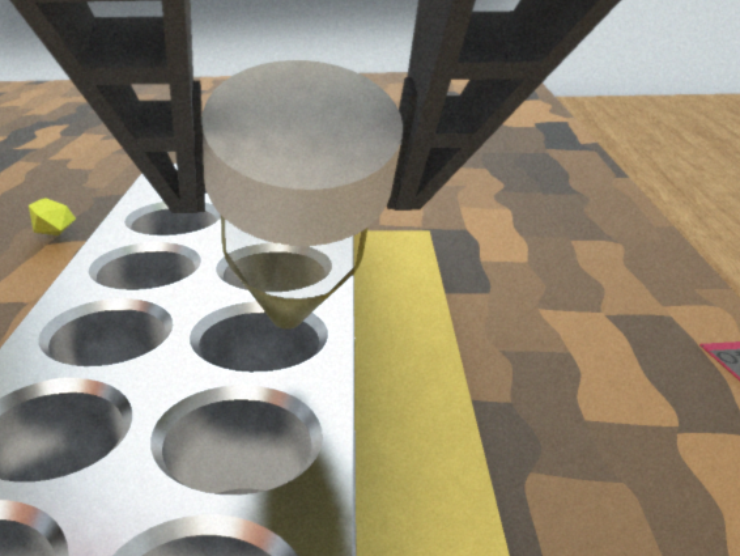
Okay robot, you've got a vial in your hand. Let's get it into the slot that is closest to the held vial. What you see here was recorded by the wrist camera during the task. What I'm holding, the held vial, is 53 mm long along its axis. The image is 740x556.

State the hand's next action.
Swing the vial's back end 3° to the left and 26° further from the camera, pivoting on its tip. Move the vial 6.2 mm to the left and 9.2 mm further from the camera. Then push it straight in.
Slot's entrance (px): (258, 333)
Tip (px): (286, 315)
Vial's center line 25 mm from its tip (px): (292, 236)
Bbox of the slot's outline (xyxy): [198, 304, 318, 367]
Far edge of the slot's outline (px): (258, 304)
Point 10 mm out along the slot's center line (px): (256, 293)
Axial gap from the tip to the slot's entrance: 9.3 mm
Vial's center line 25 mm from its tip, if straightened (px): (281, 203)
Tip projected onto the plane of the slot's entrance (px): (288, 354)
